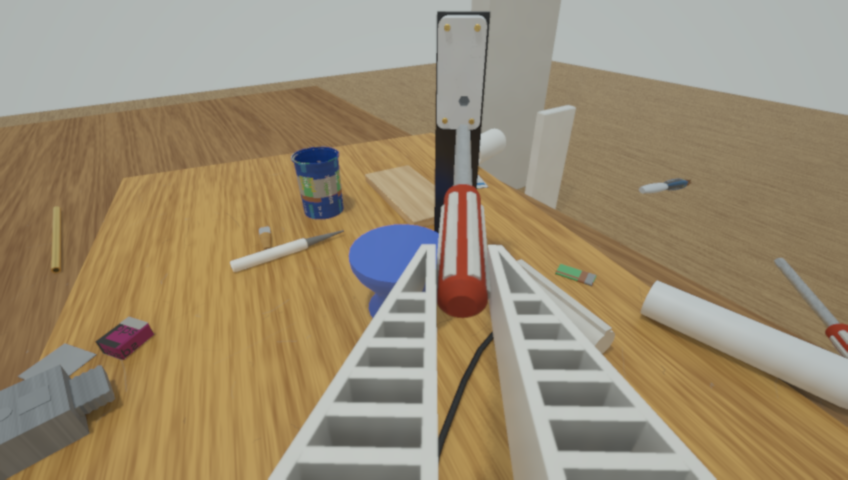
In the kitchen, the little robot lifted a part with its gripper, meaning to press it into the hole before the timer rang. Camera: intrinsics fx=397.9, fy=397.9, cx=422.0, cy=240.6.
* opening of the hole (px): (464, 101)
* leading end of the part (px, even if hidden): (463, 129)
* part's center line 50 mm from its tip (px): (462, 165)
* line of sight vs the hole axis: 14°
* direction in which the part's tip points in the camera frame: [0.09, -0.56, 0.83]
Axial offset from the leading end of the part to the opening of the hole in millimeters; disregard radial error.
Can't tell exactly when looking along the axis: roughly 24 to 53 mm. A look from the side would help.
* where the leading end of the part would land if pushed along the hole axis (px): (465, 106)
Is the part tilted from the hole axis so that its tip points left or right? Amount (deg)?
left, 1°
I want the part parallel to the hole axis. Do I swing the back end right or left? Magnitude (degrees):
left, 1°
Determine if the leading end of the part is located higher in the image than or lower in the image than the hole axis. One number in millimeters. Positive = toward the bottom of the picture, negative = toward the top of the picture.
3.2
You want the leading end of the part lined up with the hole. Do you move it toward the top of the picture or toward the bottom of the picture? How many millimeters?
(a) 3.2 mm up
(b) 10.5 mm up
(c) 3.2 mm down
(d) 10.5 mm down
a
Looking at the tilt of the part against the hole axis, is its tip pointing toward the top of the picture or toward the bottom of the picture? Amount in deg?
0°
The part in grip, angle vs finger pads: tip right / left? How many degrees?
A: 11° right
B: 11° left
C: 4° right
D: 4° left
C
